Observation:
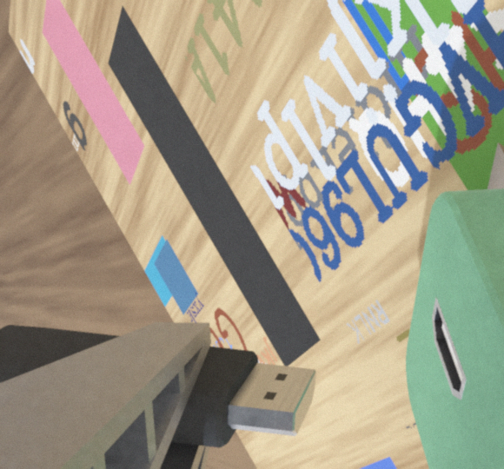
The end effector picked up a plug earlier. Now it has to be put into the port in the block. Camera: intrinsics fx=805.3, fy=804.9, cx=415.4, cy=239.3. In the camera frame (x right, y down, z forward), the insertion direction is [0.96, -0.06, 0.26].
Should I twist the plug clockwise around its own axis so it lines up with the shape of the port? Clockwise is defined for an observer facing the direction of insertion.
Yes
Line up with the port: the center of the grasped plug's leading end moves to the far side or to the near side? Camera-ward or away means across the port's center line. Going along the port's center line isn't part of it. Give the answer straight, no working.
Far side
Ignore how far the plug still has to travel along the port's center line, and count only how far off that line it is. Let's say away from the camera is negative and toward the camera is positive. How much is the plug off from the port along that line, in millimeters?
+4.4 mm
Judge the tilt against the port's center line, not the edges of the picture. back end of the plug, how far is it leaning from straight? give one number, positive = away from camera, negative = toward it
+16°
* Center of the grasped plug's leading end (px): [305, 404]
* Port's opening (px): [447, 351]
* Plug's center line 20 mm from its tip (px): [164, 388]
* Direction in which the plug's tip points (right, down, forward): [0.99, 0.10, -0.05]
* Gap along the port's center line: 22.4 mm
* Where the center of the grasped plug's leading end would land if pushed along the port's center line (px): [459, 387]
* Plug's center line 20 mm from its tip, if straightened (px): [153, 422]
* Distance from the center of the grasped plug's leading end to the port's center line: 6.9 mm
